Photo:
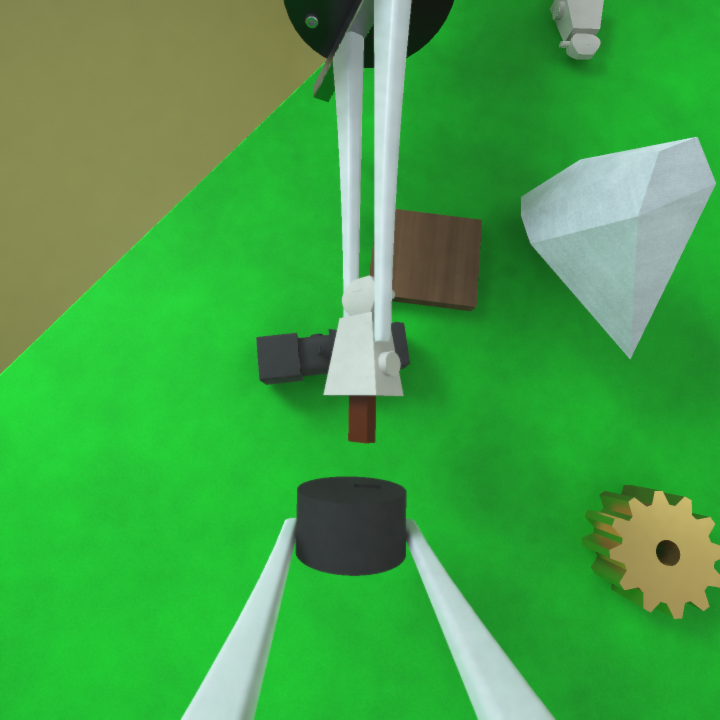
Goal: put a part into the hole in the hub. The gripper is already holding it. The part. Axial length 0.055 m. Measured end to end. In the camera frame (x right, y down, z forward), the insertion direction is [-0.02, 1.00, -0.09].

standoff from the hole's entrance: 13.9 mm
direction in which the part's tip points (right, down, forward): [-0.02, 0.99, -0.12]
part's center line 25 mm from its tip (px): (362, 366)
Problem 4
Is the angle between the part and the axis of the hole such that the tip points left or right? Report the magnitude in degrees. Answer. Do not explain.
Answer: 0 degrees
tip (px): (361, 442)
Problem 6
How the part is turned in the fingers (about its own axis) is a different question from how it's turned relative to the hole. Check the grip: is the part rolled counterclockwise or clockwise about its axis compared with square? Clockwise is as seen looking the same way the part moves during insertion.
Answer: counterclockwise
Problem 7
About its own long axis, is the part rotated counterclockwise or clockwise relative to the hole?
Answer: clockwise
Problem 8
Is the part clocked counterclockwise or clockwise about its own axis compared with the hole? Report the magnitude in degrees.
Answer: 40 degrees clockwise
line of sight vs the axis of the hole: 77 degrees
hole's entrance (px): (367, 486)
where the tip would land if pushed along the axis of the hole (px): (361, 485)
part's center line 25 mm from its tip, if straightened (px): (362, 365)
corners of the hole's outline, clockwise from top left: (354, 483), (381, 484), (381, 488), (353, 487)
